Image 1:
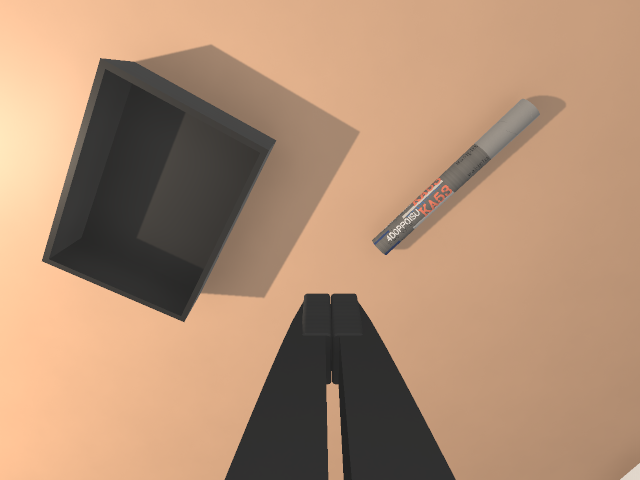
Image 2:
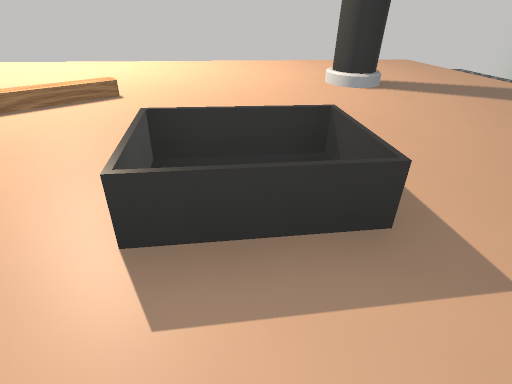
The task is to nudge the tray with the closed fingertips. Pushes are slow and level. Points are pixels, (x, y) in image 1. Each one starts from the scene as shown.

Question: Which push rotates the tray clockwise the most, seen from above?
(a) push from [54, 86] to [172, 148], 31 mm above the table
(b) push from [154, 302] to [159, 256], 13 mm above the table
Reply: (a)

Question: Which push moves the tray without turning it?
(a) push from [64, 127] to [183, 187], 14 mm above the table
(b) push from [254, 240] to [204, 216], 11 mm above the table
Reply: (b)

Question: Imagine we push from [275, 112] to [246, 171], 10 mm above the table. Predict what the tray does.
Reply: It slides, and turns clockwise by about 15° (seen from above).

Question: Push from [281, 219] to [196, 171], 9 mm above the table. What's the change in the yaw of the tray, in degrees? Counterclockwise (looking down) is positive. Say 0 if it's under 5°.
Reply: 27

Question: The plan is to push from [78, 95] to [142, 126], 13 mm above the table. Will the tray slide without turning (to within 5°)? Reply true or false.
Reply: false

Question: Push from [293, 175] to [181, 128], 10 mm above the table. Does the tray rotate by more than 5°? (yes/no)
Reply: yes
